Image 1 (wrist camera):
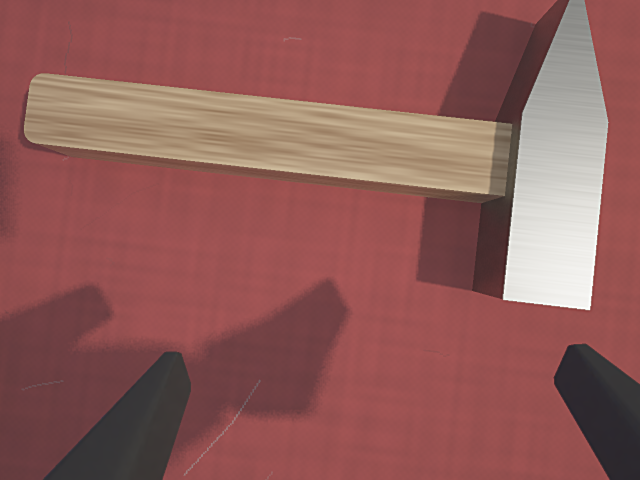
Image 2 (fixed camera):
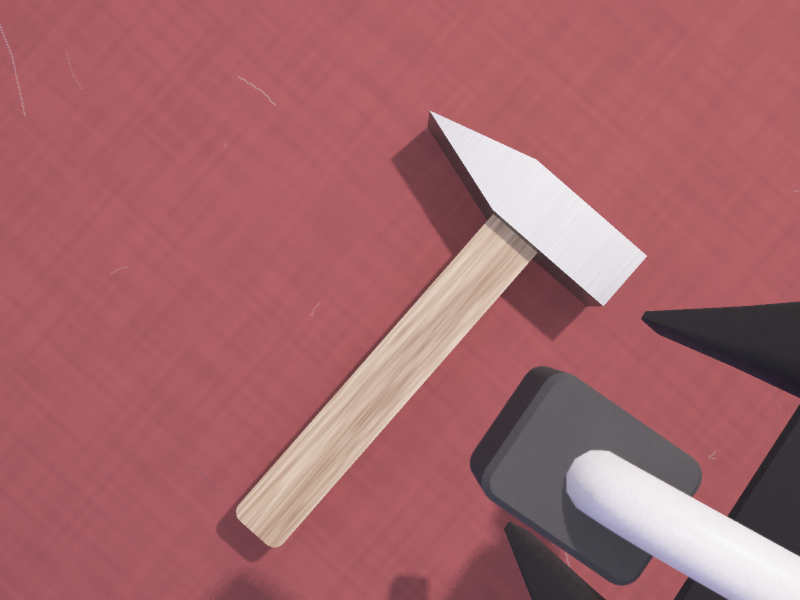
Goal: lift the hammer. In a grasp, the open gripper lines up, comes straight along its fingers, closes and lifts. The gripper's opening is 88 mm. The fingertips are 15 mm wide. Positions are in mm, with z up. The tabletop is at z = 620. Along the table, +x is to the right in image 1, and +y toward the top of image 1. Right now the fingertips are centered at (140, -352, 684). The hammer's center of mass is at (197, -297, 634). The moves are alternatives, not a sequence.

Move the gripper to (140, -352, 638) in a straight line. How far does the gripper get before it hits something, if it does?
All the way

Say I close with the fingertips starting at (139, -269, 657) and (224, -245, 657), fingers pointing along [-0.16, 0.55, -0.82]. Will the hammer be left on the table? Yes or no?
Yes

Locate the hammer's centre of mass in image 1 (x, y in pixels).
(511, 175)
